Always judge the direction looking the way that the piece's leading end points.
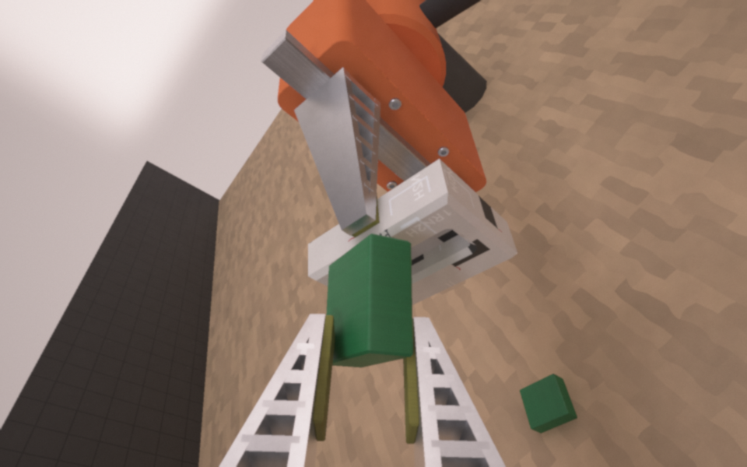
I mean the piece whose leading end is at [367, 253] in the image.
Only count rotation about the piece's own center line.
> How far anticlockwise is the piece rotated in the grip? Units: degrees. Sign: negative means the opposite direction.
-26

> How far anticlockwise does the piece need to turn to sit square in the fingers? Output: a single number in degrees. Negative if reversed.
26
